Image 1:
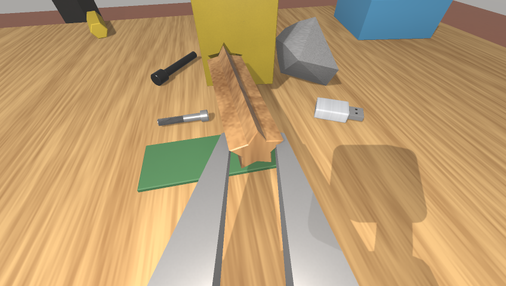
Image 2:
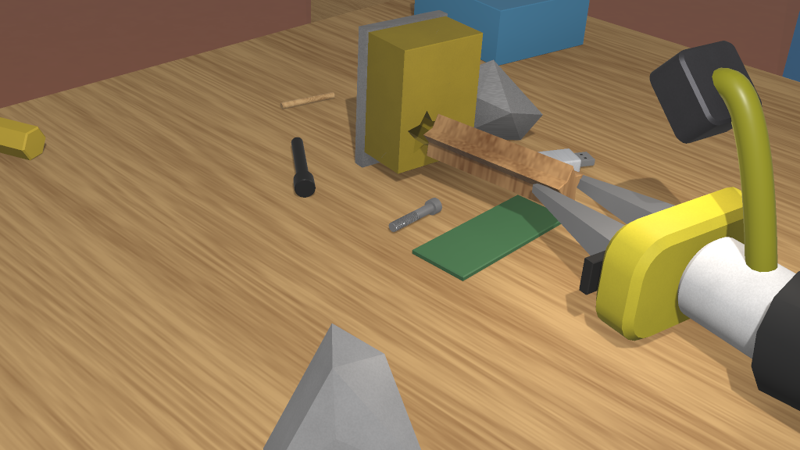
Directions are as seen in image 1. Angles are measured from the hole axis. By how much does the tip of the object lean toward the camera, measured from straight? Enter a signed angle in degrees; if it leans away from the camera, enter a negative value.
-2°
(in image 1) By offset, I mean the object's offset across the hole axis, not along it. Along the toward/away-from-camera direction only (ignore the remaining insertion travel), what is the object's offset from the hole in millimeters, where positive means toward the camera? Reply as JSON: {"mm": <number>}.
{"mm": 2.8}
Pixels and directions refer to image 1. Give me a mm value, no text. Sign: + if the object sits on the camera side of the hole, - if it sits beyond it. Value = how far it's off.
2.8
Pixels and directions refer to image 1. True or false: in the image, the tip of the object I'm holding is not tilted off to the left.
False
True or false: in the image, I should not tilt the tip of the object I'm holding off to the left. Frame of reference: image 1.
True
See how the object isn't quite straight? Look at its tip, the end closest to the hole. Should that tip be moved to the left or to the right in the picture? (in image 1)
Right
